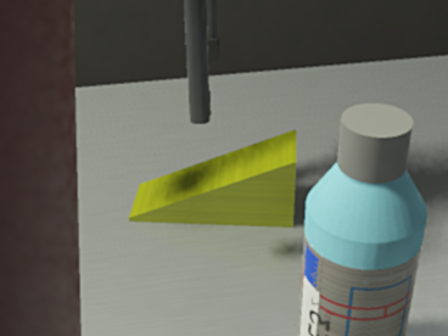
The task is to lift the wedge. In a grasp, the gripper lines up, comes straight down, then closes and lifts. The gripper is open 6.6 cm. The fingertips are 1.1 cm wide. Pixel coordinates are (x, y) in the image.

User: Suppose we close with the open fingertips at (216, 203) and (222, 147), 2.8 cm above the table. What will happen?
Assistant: It's held firmly, and lifts cleanly.
